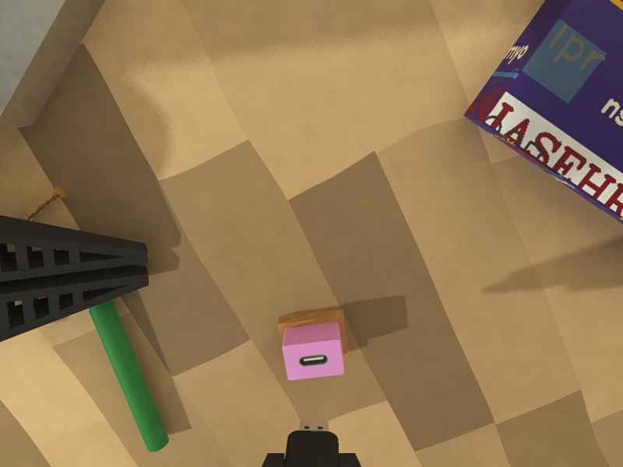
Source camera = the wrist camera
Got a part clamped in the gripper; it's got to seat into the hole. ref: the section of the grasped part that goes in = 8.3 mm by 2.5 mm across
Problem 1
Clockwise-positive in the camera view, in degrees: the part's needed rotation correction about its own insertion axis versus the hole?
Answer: -8°

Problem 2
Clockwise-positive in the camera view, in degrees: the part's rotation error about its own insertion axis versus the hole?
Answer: 8°

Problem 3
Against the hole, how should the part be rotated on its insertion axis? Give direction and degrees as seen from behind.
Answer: Anticlockwise 8°

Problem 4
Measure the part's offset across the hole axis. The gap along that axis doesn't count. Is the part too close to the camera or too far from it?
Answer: Too far

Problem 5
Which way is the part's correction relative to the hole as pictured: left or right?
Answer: Left

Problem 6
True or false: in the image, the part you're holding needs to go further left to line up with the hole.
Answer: True

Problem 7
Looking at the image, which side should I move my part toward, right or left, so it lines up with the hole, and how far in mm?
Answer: Left, 0.7 mm
